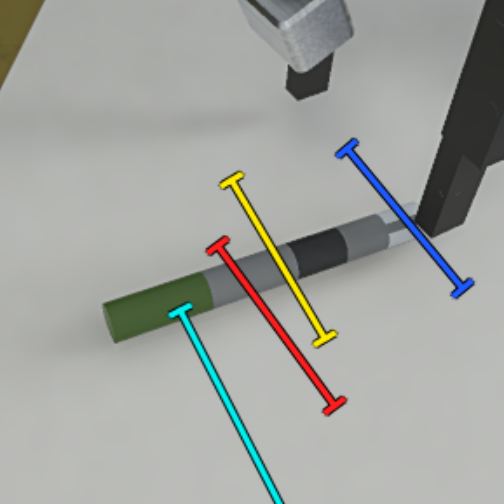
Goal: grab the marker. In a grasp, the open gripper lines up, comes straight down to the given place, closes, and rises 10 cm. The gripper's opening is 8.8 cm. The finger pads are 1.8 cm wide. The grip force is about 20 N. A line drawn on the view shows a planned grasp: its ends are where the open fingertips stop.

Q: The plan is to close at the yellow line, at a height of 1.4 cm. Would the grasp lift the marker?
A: No.
